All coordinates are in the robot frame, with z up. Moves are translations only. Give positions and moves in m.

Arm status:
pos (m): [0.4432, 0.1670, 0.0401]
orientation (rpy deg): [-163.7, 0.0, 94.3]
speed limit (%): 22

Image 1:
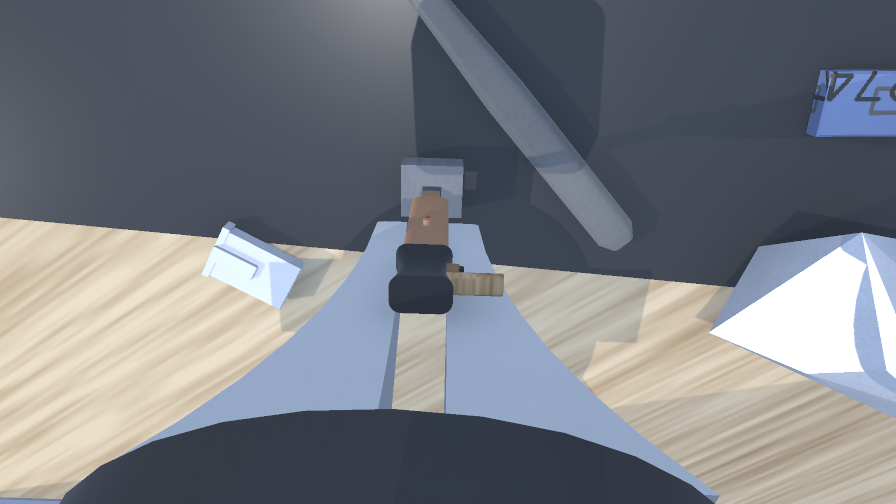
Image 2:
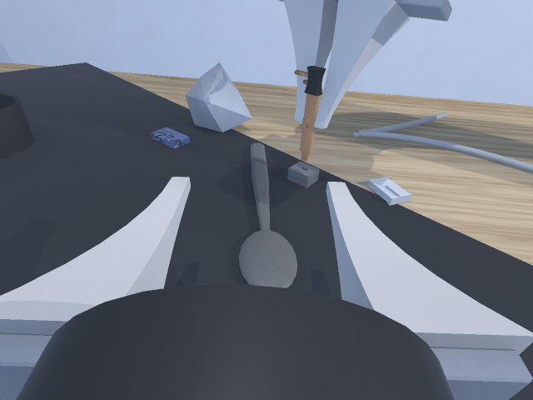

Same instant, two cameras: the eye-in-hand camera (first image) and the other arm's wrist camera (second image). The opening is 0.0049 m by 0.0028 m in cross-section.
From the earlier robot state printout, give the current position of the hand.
[0.4432, 0.1670, 0.0401]
